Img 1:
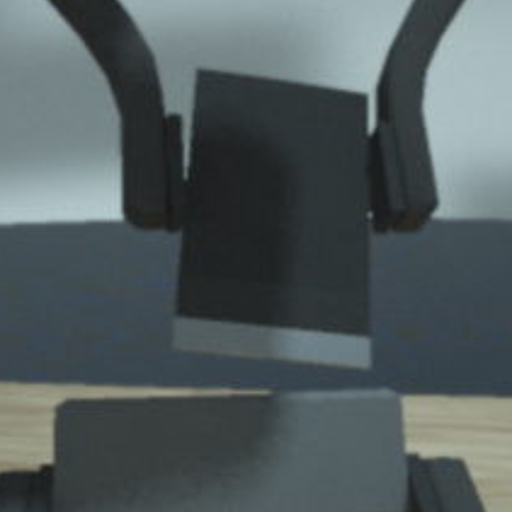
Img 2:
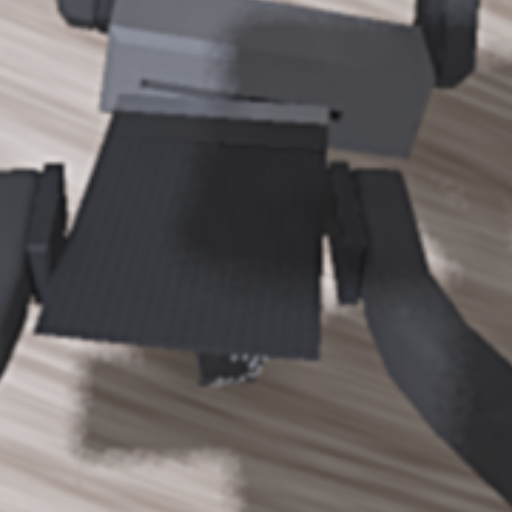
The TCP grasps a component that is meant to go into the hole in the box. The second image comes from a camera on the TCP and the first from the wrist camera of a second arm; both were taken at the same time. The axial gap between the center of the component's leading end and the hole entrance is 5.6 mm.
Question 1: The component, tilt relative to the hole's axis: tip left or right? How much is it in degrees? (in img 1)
5° left
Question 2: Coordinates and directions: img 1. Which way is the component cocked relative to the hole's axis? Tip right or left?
Left
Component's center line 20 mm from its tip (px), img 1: (278, 219)
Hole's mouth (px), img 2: (242, 101)
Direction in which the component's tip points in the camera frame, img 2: [0.14, -0.48, 0.87]
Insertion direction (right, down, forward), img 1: [0.03, 0.95, -0.30]
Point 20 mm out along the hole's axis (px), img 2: (241, 197)
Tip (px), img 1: (272, 357)
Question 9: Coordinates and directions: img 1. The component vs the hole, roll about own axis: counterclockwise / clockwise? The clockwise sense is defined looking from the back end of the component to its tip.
Counterclockwise
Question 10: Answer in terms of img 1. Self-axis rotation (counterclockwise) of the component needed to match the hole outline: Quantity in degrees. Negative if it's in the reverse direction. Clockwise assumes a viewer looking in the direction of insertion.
-10
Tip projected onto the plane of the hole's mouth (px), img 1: (274, 399)
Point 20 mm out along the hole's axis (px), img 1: (245, 266)
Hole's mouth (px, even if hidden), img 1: (250, 405)
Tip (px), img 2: (223, 103)
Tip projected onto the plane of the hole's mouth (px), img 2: (223, 79)
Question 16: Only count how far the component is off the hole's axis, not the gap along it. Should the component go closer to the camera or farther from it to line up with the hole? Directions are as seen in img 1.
Farther
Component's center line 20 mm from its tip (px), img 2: (204, 197)
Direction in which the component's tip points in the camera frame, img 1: [-0.06, 0.96, -0.27]
